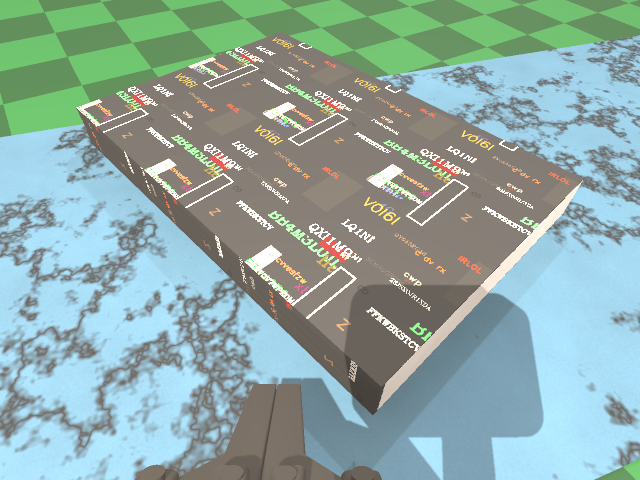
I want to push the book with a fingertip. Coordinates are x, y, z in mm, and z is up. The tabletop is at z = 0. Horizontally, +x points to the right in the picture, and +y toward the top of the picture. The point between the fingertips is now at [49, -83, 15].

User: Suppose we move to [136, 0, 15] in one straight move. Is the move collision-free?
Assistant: No.

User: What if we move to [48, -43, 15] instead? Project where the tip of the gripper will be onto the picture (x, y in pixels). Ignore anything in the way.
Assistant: [280, 305]

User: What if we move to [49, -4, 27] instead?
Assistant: [288, 204]

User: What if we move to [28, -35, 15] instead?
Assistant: [226, 285]

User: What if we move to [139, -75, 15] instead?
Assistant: [568, 396]

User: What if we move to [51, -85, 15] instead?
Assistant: [282, 427]
